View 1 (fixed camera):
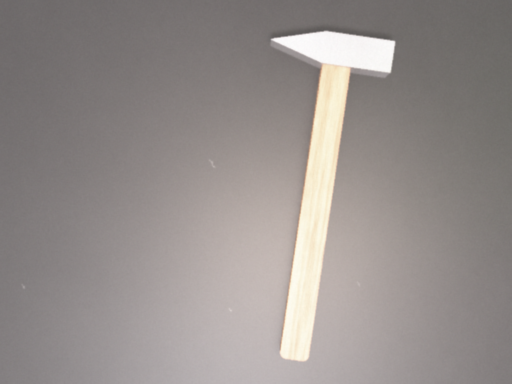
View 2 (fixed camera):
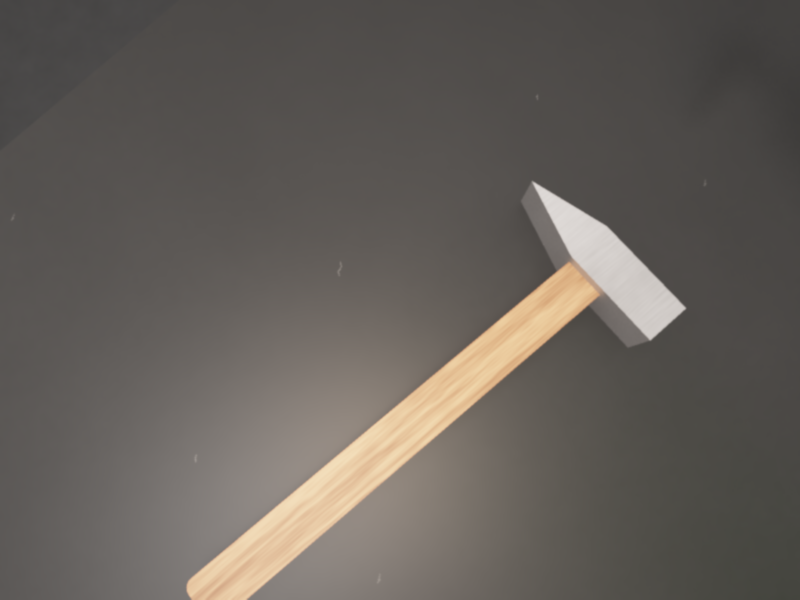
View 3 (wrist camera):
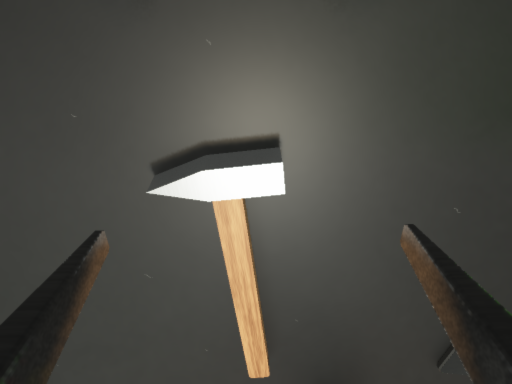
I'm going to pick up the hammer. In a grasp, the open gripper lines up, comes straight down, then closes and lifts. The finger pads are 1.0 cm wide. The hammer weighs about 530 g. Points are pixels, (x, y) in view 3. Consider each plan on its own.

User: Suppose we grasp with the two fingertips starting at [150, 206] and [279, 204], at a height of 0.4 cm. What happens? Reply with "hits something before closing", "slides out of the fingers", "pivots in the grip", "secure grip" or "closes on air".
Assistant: secure grip

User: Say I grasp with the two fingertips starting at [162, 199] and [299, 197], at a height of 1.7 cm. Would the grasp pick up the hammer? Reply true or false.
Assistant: true
